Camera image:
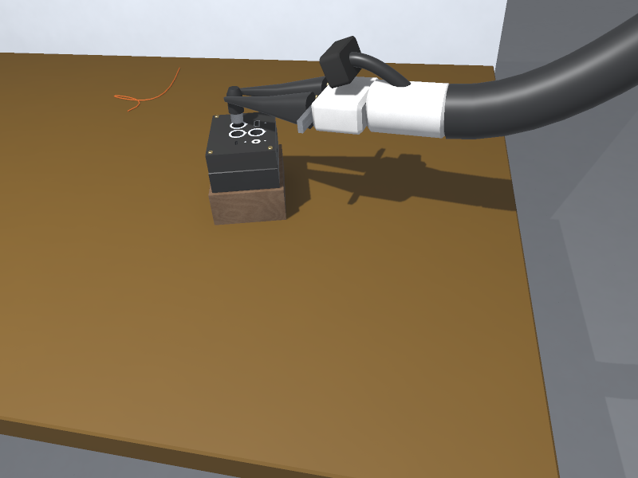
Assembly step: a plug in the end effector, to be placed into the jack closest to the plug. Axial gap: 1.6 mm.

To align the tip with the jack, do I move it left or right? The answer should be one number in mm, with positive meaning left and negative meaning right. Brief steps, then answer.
Tip at [237, 122], jack at [238, 124]
Gap along the axis ≈ 1.6 mm
Pushed straight in, it lands at [237, 123]
Its miss has a component of 0.1 px left
Scale that way ≈ 0.85 px/mm
Offset = 0.1 / 0.85 = 0.1 mm
Final answer: -0.1

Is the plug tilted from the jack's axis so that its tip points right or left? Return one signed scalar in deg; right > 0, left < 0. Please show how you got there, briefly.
Tip at [237, 122]
30 mm back along its center line: [234, 98]
If it were straight, that would be at [233, 98]
The difference has a component of 0.9 px right
At about 0.87 px/mm, that's 0.9 / 0.87 = 1.0 mm
Its tail end leans asin(1.0 / 30) = 2° that way, so its tip points left
Final answer: -2

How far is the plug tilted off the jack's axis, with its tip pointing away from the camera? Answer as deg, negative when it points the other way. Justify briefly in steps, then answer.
If it were straight, the plug would be seen about 64° from end-on
It's seen about 65° from end-on
Its tail end leans 65 - 64 = 1° farther from the camera, so its tip points closer to the camera
Final answer: -1
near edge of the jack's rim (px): [238, 127]
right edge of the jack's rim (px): [244, 124]
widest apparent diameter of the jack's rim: 13 px
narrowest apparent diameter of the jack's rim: 6 px
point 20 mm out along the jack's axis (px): [235, 109]
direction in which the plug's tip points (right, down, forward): [0.01, 0.79, 0.61]
